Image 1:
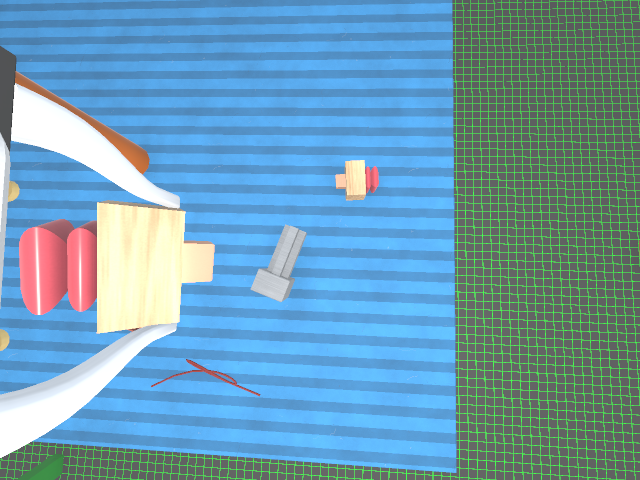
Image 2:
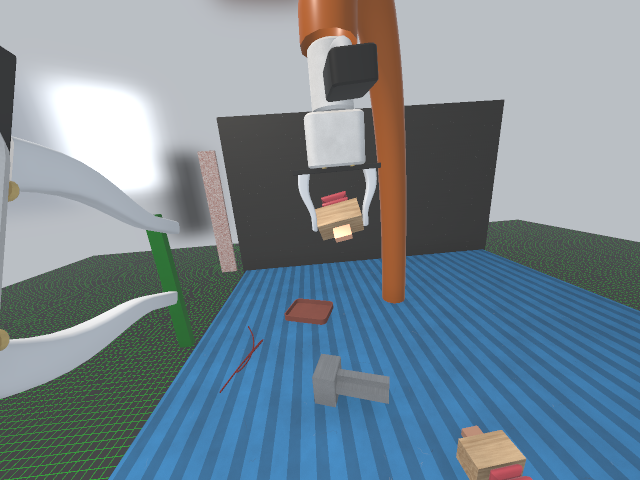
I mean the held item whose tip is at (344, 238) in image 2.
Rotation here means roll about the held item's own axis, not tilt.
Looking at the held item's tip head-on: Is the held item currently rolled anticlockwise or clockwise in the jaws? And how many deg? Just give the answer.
14 deg anticlockwise
